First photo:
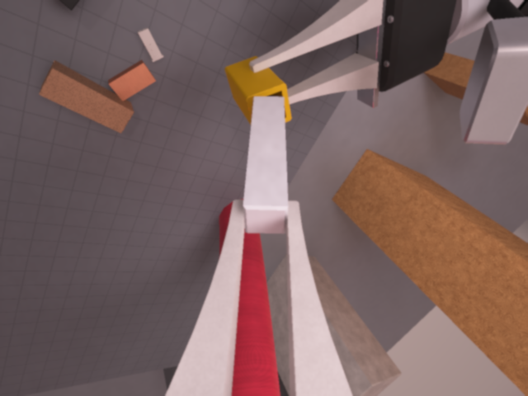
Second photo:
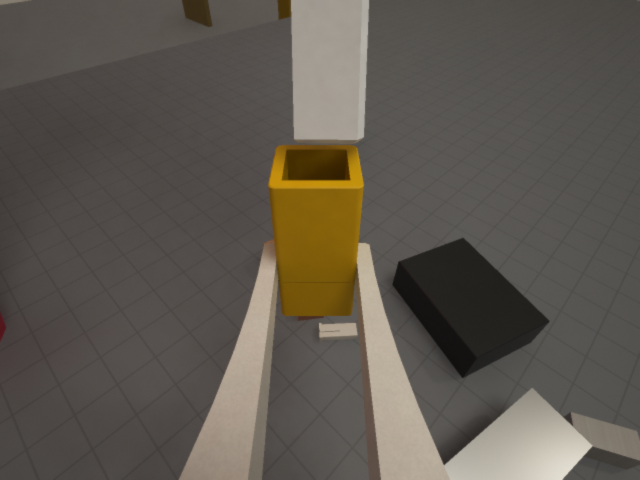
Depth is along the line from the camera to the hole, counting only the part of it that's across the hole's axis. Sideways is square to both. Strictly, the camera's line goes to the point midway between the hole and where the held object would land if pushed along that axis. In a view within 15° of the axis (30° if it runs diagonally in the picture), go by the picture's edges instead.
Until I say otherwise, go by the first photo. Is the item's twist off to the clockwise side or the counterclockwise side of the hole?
clockwise
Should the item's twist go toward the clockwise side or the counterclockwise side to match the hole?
counterclockwise
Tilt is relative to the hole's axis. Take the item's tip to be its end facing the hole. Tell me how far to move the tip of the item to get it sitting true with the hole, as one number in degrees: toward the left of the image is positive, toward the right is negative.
20°
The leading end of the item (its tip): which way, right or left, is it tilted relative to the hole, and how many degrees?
Right, 20°
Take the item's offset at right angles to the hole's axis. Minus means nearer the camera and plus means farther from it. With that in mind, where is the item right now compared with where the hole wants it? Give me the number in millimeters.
-5.4 mm
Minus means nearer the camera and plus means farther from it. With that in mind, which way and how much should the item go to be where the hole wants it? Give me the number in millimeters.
+5.4 mm
